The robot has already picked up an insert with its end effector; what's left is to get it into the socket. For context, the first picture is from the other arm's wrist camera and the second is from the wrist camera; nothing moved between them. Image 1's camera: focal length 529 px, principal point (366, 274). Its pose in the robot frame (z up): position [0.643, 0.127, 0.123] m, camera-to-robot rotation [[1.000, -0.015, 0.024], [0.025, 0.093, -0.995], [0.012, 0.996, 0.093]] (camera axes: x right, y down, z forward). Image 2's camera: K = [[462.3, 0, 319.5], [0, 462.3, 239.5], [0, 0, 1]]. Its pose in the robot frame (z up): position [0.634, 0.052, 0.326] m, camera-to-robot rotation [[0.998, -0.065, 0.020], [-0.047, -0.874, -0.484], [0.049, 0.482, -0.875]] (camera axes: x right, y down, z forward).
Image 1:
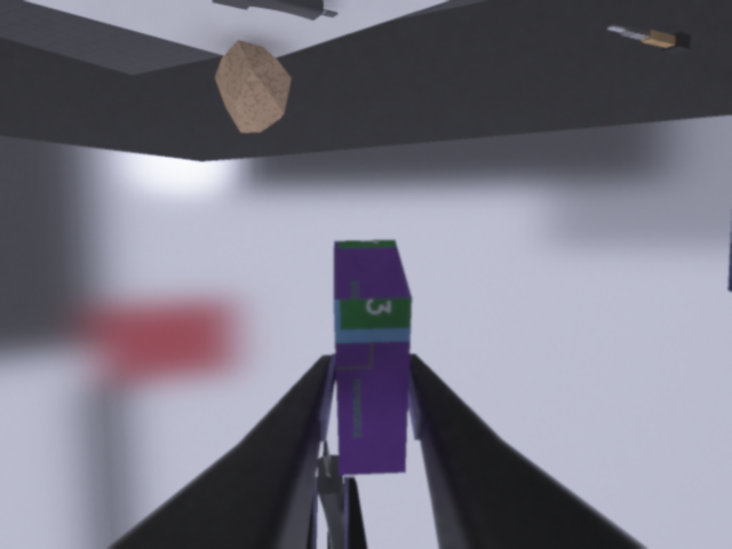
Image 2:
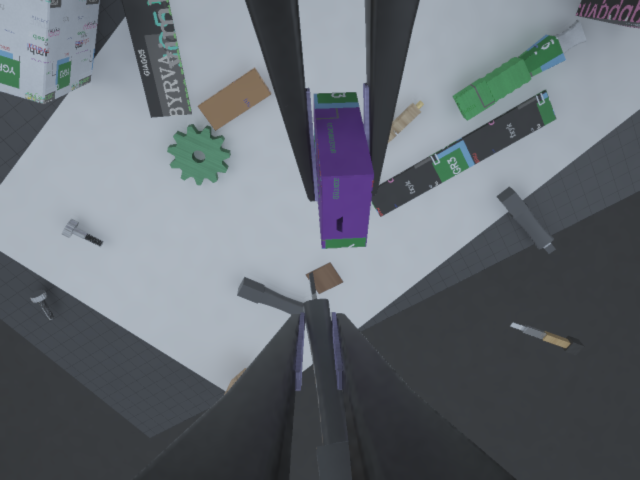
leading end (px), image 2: (311, 276)
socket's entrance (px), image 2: (339, 224)
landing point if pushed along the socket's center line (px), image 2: (308, 239)
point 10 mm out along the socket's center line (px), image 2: (342, 245)
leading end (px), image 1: (324, 448)
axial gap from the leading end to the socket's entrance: 0.0173 m

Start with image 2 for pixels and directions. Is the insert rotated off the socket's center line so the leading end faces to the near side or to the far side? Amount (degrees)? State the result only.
8° to the near side
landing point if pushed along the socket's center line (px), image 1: (322, 404)

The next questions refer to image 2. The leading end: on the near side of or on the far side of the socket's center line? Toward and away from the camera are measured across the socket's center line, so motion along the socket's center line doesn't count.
far side

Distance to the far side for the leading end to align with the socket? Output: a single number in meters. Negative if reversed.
-0.0062
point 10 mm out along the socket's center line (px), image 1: (360, 445)
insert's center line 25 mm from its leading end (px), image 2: (321, 346)

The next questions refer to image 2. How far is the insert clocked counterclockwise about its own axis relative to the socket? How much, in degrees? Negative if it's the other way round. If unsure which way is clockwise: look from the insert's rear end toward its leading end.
1
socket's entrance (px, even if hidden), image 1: (360, 418)
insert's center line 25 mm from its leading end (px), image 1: (333, 497)

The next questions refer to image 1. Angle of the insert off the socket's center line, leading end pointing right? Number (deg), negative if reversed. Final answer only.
-5

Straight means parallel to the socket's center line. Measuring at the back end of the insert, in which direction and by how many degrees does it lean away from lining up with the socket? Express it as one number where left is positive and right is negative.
-5°
